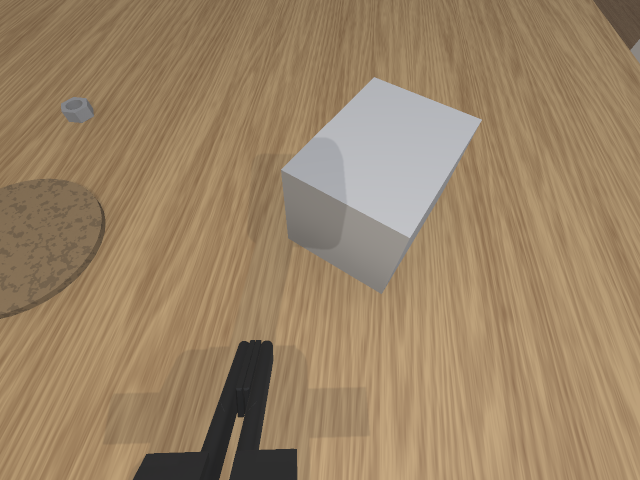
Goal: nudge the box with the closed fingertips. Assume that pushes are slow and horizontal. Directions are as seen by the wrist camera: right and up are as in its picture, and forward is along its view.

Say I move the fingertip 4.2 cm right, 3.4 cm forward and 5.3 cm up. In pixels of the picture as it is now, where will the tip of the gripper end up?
[352, 222]

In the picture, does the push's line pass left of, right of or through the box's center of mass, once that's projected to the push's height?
Through it

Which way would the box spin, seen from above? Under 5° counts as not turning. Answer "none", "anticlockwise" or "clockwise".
none
